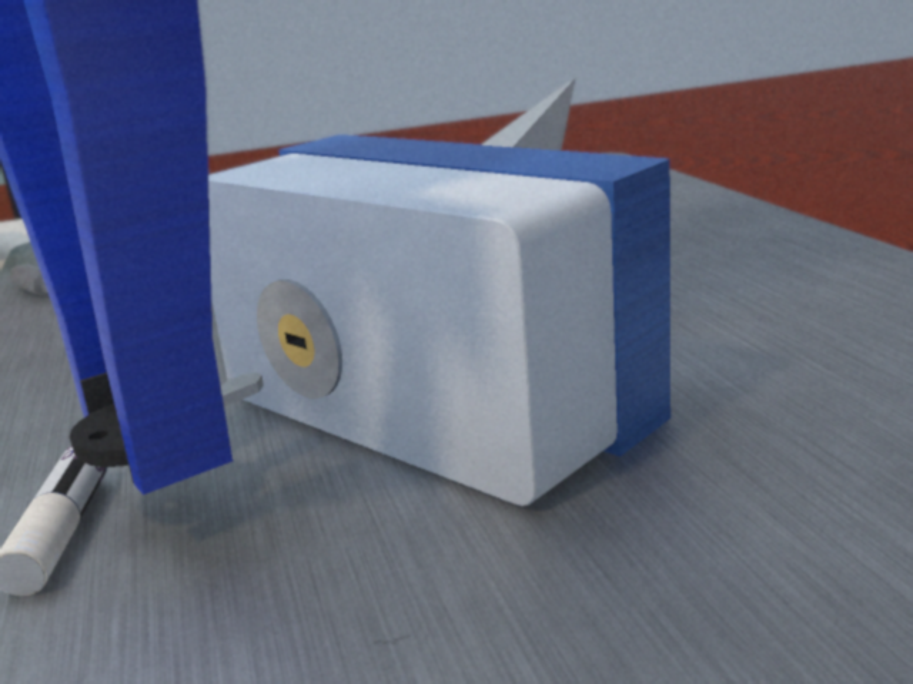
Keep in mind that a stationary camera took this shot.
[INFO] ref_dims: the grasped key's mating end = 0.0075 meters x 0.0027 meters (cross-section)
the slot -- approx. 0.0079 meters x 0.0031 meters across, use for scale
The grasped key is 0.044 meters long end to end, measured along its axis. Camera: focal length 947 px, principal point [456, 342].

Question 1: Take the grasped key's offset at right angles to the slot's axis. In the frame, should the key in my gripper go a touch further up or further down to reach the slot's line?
up

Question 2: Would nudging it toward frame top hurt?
No

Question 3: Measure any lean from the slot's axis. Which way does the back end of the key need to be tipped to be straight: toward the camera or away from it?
The back end needs to be tipped toward the camera.

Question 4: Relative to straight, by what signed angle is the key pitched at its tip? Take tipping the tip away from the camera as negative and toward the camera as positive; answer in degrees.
+5°

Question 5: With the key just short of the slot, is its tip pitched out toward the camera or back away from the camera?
Out toward the camera

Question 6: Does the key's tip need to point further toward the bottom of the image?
No

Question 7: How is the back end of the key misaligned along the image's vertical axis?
Tilted up

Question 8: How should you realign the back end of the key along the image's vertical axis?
Tilt it down
